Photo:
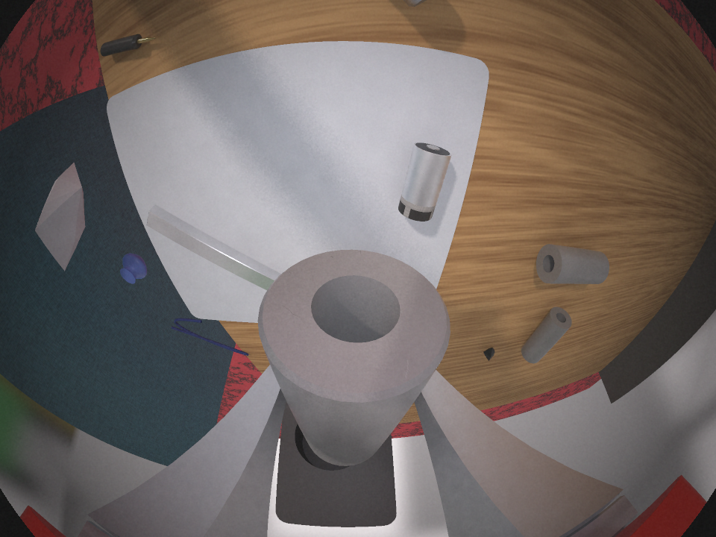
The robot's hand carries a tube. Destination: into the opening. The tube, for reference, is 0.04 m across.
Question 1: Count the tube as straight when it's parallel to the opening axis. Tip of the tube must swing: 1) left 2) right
2
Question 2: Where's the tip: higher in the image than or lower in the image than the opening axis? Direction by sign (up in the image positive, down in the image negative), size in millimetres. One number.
-0.2
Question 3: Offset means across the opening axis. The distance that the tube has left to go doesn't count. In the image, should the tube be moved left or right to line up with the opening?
Left
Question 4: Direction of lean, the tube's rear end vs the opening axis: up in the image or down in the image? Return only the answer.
Up
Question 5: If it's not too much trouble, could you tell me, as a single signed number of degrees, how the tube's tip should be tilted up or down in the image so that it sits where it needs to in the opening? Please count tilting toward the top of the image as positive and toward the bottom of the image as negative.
+2.1°
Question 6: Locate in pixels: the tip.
(344, 429)
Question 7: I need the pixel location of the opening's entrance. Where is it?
(331, 435)
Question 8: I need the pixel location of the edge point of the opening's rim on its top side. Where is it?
(332, 402)
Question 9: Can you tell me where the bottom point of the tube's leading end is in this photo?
(343, 465)
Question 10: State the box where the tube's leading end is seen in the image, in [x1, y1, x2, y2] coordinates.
[305, 394, 383, 465]
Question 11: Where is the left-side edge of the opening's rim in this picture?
(294, 433)
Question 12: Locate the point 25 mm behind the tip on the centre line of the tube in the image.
(345, 415)
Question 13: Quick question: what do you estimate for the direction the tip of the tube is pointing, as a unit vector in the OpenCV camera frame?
[-0.07, 0.76, 0.65]
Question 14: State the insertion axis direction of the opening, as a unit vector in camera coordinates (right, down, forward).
[-0.01, 0.74, 0.68]
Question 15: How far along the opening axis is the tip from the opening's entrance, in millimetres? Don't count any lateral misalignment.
Hard to tell when looking along the axis: roughly 13 to 30 mm. A side view would settle it.
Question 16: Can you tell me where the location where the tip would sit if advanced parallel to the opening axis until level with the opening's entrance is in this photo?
(345, 436)
